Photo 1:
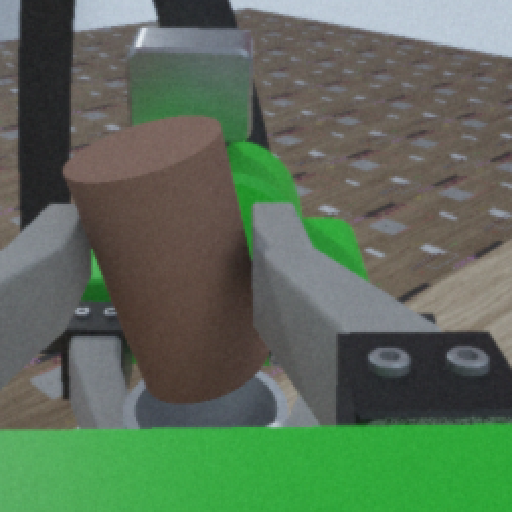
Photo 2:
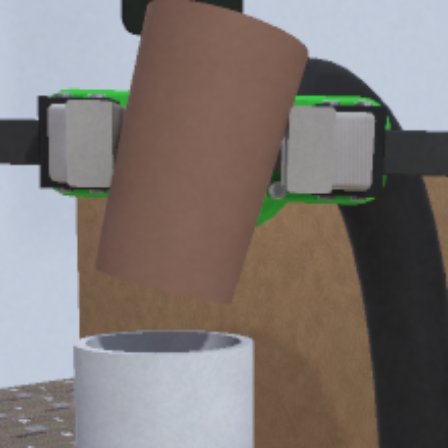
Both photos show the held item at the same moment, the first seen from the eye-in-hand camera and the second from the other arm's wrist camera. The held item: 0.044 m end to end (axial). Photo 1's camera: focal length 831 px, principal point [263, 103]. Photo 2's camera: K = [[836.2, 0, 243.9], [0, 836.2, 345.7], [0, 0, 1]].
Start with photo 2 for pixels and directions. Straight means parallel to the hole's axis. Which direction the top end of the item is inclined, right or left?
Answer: It is inclined to the right.
